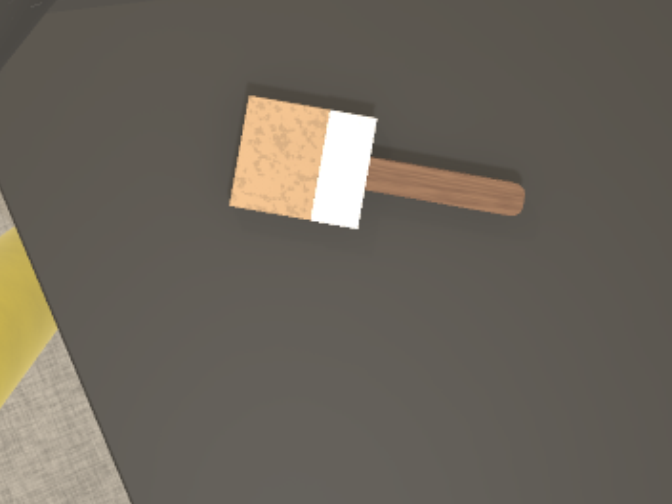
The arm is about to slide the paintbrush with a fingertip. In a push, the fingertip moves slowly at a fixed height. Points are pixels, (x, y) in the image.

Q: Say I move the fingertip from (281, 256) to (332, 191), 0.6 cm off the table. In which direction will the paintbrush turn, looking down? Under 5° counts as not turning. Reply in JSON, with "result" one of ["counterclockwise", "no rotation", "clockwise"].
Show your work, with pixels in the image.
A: In the image, it goes mostly up.
The center of mass is at (348, 169).
The push's line passes through the center of mass.
Pushing up, through the center of mass, slides it with almost no turn.
Answer: {"result": "no rotation"}
